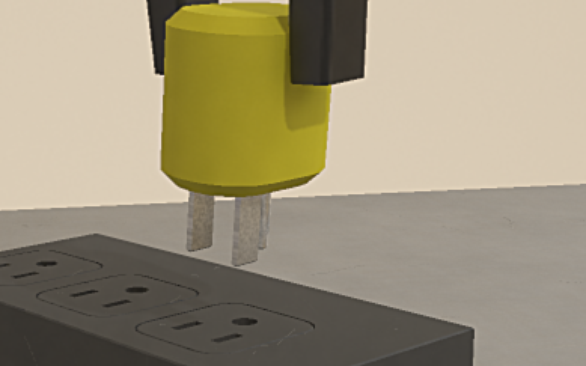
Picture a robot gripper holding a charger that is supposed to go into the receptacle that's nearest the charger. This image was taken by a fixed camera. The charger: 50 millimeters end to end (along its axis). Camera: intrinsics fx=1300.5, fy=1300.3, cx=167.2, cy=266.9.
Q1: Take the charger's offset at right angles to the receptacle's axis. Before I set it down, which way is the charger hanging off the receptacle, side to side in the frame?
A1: Right
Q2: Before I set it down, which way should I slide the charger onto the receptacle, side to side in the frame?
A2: Left
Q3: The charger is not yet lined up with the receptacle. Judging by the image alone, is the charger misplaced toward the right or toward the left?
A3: Toward the right
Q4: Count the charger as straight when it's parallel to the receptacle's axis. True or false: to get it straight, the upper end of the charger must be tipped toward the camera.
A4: False
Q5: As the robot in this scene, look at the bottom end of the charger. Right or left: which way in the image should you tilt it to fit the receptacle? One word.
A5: right
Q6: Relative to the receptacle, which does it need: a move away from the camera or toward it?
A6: away
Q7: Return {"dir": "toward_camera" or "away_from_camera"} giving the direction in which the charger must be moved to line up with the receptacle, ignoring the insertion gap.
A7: {"dir": "away_from_camera"}
